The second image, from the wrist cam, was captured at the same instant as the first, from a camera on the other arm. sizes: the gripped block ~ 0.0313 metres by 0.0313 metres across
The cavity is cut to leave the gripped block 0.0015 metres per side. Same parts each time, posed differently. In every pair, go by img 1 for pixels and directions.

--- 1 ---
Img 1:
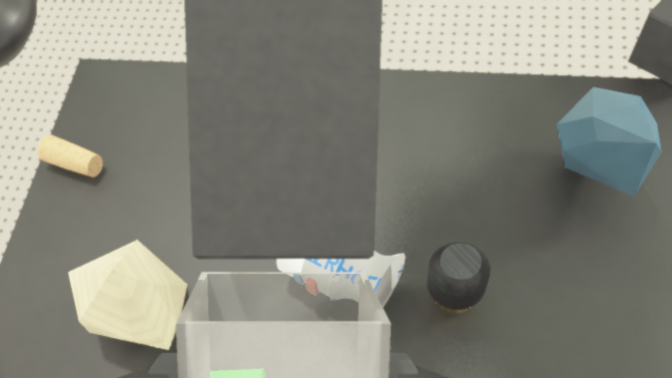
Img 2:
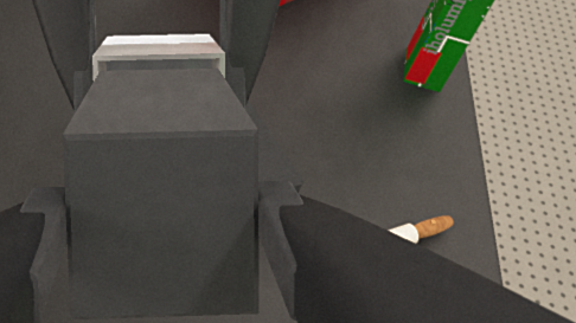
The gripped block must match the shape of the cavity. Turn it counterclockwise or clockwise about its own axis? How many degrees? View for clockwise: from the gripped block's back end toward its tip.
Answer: 0°

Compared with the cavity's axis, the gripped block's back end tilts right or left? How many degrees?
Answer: 0°

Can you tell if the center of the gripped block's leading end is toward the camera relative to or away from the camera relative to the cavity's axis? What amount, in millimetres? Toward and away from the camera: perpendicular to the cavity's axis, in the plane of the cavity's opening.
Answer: 0 mm

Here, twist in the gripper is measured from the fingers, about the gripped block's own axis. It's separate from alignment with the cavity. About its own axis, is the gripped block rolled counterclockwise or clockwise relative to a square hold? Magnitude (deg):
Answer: 0°

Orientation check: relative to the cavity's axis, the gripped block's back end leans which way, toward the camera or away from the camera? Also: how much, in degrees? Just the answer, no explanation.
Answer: 0°

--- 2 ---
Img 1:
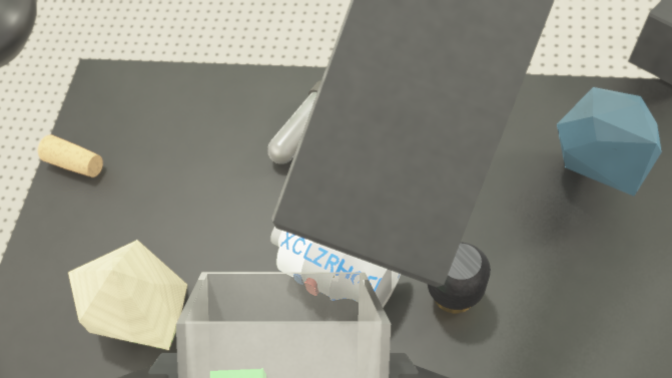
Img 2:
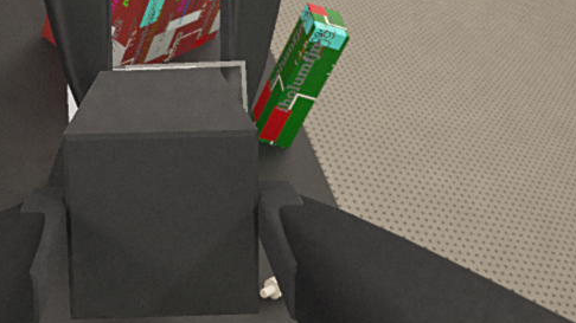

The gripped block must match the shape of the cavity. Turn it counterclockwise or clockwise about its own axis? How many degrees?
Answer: 0°

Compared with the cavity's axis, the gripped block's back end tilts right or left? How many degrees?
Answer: right, 20°

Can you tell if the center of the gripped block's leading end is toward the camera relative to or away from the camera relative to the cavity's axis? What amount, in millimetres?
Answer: toward, 1 mm

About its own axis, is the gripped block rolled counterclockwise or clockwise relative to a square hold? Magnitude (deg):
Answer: 0°

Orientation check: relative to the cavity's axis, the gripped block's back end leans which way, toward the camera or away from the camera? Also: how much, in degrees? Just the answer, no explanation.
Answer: away, 10°

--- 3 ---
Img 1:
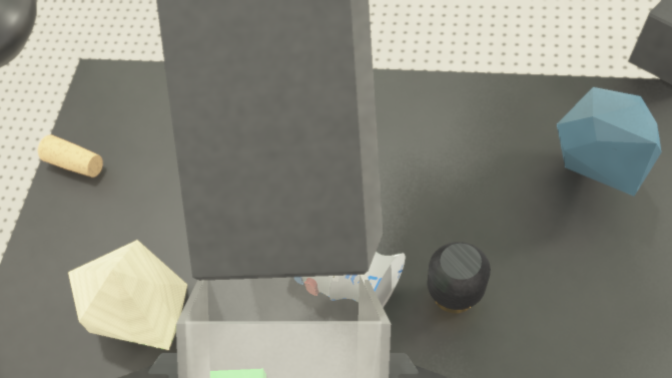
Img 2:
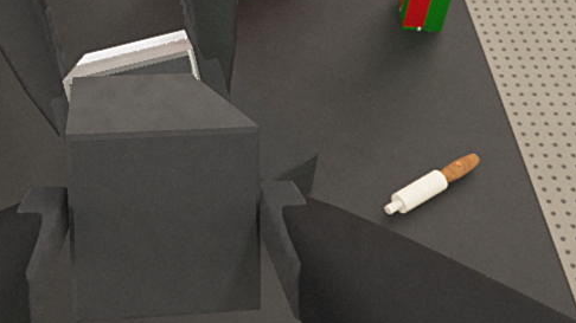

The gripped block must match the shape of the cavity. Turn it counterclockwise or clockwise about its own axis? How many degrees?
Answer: counterclockwise, 13°

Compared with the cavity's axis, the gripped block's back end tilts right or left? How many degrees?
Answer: left, 5°

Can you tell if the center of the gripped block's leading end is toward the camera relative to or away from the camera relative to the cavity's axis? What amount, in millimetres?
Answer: toward, 1 mm

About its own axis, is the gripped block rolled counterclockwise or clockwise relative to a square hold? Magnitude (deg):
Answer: 0°

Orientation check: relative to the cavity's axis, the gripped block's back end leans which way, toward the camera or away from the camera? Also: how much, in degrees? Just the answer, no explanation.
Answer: 0°

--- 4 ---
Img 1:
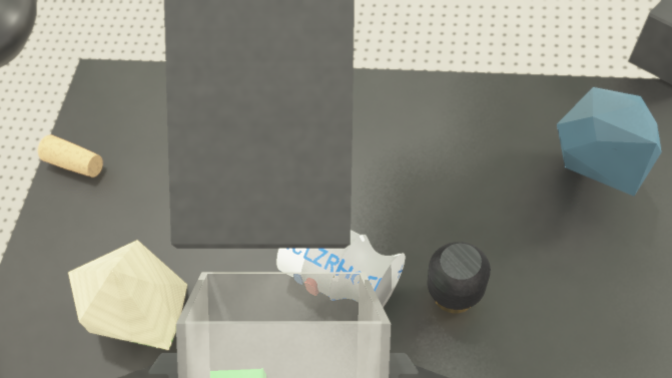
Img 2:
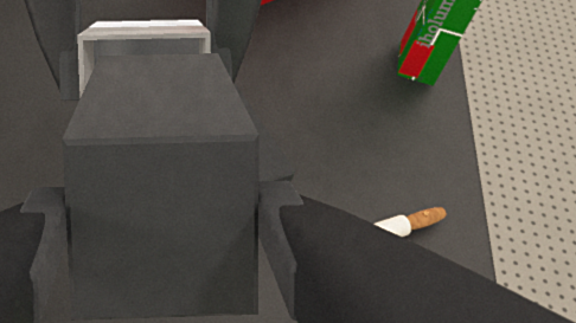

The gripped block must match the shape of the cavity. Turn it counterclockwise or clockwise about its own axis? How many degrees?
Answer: 0°

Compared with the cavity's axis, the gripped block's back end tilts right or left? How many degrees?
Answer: 0°

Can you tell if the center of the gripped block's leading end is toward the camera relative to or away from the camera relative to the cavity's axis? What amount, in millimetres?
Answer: away, 2 mm

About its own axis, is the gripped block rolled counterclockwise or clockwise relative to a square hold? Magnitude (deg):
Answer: 0°

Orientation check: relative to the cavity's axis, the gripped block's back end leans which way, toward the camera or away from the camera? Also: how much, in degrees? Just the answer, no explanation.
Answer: away, 4°

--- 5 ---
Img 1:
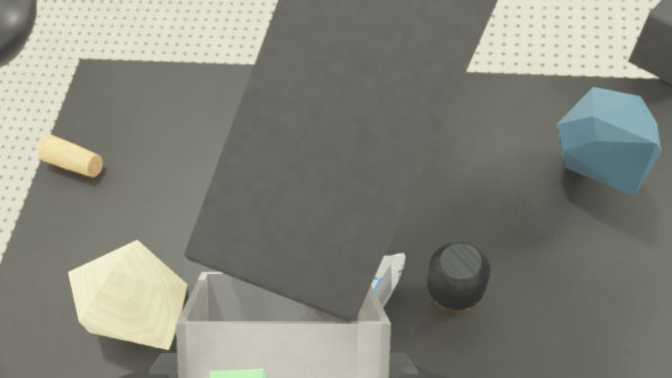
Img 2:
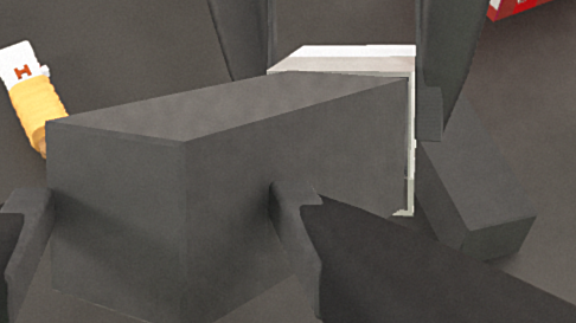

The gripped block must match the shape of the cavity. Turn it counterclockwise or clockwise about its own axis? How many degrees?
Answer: counterclockwise, 1°

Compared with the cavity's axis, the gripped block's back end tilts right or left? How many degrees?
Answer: right, 22°

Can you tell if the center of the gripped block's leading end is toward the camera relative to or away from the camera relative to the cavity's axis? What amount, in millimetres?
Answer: toward, 3 mm

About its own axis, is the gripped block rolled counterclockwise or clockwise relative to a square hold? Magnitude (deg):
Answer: 0°

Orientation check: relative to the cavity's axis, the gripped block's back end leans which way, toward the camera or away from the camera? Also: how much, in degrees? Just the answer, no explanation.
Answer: toward, 1°

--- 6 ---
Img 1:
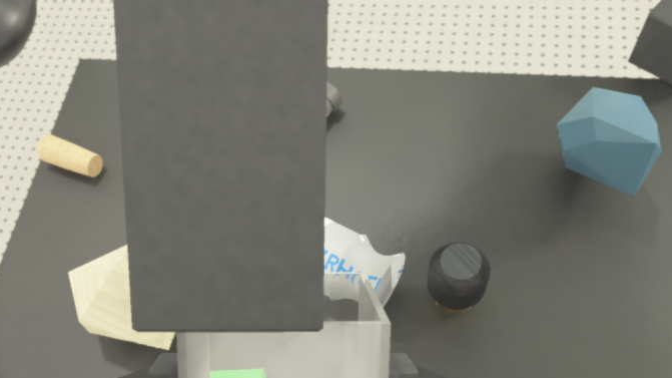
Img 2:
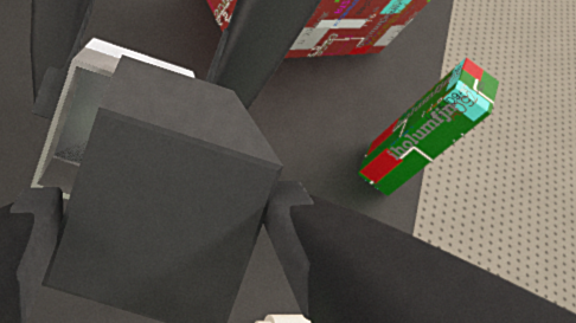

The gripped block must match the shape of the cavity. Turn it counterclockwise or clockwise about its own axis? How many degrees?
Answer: clockwise, 1°

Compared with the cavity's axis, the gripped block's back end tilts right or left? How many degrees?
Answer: 0°

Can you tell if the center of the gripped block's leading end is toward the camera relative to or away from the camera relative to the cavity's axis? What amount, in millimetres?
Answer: toward, 8 mm

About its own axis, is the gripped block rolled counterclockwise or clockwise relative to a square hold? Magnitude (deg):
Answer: clockwise, 20°

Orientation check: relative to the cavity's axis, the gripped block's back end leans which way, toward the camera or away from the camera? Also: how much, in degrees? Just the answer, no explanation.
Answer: 0°
